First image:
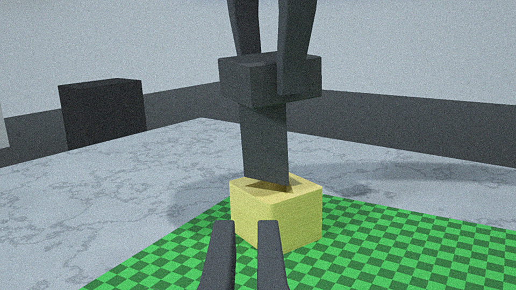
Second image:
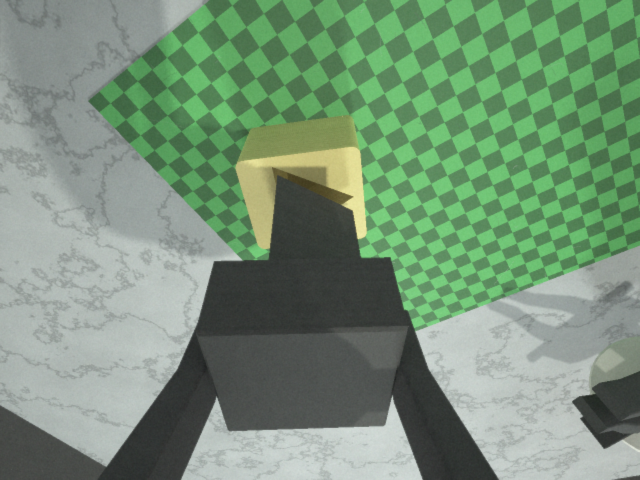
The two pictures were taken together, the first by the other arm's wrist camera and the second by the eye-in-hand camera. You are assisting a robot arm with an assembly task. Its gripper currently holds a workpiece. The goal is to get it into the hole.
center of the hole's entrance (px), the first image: (274, 184)
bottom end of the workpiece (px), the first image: (273, 176)
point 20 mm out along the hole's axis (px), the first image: (274, 161)
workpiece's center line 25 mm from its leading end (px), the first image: (272, 148)
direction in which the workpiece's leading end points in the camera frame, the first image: [0.06, 0.94, 0.33]
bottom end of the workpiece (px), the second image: (304, 210)
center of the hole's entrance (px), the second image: (304, 202)
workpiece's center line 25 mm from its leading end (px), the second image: (304, 241)
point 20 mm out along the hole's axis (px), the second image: (303, 223)
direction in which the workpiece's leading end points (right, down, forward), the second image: [-0.03, -0.64, 0.77]
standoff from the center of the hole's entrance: 7 mm
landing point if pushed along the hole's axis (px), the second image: (305, 203)
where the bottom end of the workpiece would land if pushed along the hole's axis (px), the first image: (274, 184)
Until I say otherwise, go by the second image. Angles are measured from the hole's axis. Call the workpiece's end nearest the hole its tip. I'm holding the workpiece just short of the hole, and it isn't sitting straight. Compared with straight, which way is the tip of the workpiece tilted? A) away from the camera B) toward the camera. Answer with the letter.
B
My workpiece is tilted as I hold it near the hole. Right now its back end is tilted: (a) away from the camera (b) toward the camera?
a
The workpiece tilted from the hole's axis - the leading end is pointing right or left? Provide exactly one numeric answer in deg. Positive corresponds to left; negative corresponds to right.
2.1
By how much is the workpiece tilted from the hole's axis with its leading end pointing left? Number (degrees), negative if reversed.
2.1
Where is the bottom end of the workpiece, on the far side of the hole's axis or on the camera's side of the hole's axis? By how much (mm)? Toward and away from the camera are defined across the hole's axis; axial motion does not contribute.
0 mm
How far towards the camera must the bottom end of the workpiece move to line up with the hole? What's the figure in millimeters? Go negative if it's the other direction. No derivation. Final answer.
0
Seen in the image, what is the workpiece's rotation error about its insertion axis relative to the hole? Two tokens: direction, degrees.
clockwise 7.8
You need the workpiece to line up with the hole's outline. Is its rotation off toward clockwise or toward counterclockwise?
It's off toward clockwise.
